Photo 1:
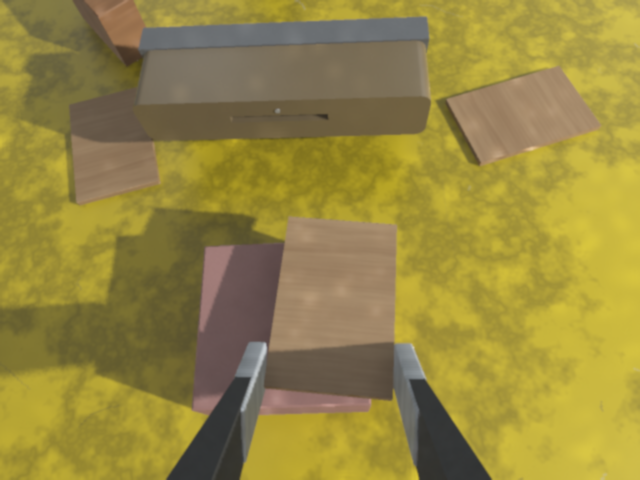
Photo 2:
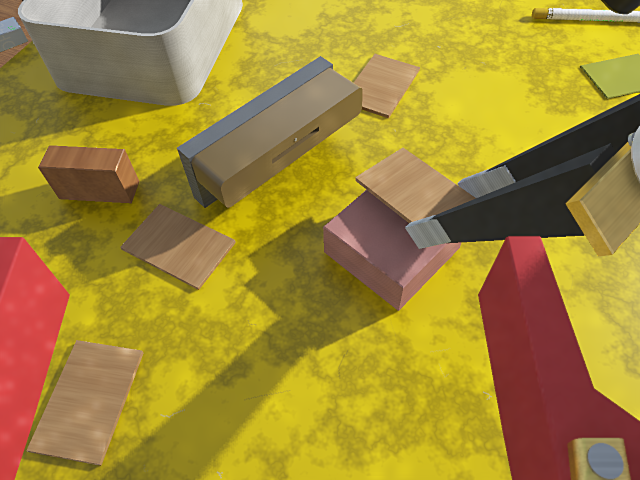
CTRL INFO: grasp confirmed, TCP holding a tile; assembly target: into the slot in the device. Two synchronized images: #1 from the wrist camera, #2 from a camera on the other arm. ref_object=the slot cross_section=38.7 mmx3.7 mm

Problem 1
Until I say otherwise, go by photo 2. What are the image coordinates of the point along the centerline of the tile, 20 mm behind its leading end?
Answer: x=403, y=181
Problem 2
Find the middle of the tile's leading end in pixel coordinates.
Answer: x=379, y=163
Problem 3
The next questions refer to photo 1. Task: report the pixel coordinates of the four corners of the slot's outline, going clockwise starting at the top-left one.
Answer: x=229, y=116, x=328, y=113, x=328, y=119, x=231, y=122
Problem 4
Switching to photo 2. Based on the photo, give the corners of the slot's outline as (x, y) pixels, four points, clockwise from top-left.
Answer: x=271, y=159, x=318, y=126, x=319, y=130, x=272, y=164
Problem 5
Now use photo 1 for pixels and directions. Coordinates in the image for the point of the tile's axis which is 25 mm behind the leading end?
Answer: x=336, y=287
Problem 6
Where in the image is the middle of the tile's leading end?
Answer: x=342, y=222
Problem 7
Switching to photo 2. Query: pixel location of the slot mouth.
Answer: x=296, y=144
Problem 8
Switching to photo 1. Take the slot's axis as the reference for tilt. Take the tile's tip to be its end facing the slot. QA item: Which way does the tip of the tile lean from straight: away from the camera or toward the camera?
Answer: The tip leans 5° away from the camera.
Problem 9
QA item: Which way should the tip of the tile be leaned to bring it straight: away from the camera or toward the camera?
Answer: The tip should be leaned 5° toward the camera.
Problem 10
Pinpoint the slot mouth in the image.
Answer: x=279, y=118
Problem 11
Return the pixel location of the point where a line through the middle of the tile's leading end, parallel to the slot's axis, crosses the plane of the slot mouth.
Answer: x=341, y=117
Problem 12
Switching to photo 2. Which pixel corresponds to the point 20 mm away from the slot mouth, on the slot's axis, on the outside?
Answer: x=318, y=162
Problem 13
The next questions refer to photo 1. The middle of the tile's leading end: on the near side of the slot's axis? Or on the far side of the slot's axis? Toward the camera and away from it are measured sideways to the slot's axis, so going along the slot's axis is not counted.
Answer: Near side
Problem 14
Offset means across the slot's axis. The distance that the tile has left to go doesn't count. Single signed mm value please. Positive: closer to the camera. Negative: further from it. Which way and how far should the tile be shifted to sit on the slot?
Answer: -1.9
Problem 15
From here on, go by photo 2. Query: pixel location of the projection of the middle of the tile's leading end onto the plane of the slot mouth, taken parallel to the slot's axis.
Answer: x=325, y=124
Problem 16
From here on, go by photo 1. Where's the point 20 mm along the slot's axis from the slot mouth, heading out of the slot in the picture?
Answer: x=276, y=161
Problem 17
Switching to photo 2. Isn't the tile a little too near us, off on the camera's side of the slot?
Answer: No
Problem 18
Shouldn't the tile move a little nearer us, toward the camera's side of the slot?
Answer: Yes
